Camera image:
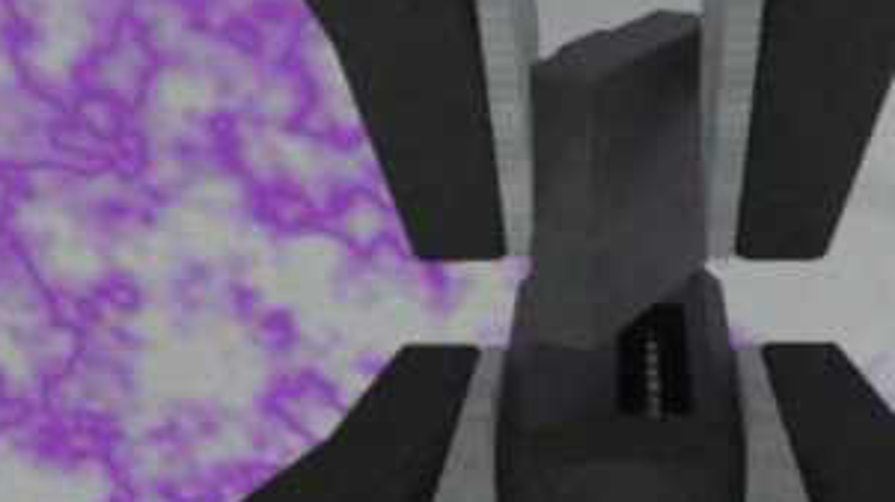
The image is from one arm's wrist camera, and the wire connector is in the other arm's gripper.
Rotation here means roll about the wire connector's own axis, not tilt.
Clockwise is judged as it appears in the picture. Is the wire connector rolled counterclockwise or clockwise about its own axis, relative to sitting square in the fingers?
Clockwise
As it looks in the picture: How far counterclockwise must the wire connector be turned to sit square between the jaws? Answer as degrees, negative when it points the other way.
27
